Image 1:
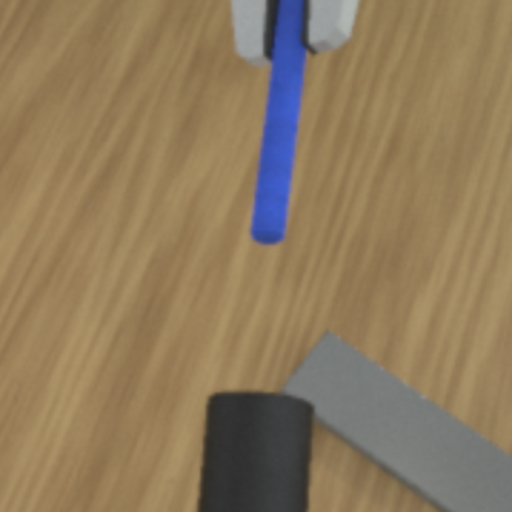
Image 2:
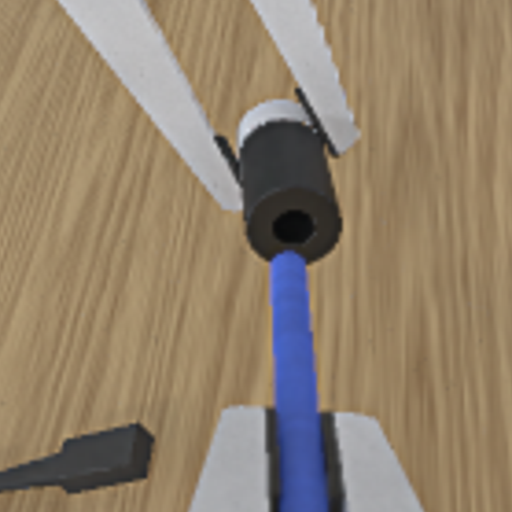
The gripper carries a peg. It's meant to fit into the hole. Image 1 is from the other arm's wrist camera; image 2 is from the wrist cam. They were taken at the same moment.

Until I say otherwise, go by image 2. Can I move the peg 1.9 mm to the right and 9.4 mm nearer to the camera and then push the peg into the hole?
Not yet. That move goes the wrong way. Tilt the peg's rear end 3° to the right, pivoting on its tip. Shift the peg 1.9 mm to the right and 9.4 mm further from the camera. Then slide it straight in.
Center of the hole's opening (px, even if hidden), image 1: [260, 401]
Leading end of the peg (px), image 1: [266, 240]
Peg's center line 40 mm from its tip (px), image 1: [294, 17]
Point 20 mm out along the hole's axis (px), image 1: [269, 285]
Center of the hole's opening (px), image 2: [293, 228]
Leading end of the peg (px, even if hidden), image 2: [288, 264]
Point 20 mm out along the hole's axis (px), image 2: [305, 296]
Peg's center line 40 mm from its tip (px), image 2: [300, 459]
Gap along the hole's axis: 24.2 mm
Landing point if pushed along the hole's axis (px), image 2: [276, 184]
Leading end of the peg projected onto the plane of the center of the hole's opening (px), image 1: [254, 389]
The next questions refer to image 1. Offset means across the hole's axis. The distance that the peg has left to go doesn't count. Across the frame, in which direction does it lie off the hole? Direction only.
left
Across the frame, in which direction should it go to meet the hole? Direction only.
right
